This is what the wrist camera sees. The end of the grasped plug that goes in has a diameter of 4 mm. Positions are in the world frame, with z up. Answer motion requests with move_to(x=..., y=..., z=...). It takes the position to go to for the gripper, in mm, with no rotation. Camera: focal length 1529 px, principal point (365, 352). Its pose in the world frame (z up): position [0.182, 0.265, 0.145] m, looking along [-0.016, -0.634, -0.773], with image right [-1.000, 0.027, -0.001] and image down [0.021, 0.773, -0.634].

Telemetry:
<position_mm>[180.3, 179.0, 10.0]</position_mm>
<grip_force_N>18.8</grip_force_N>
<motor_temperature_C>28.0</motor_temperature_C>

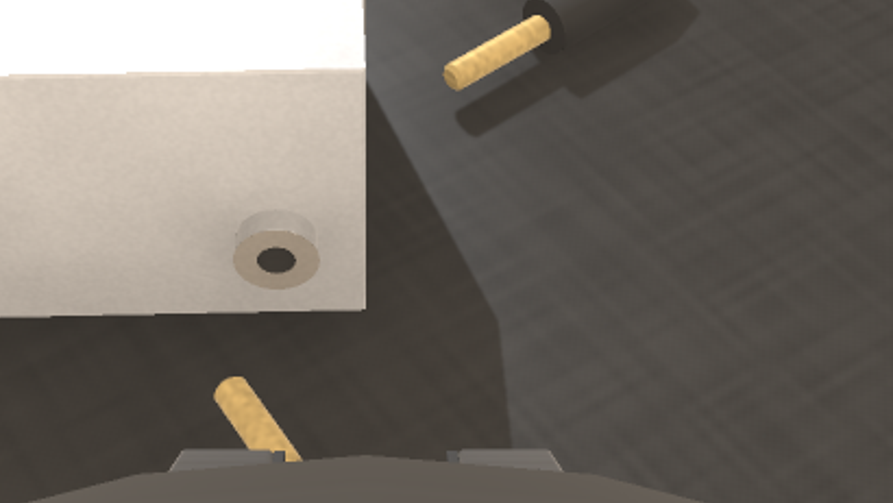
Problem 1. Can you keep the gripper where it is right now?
move_to(x=180.3, y=179.0, z=10.0)
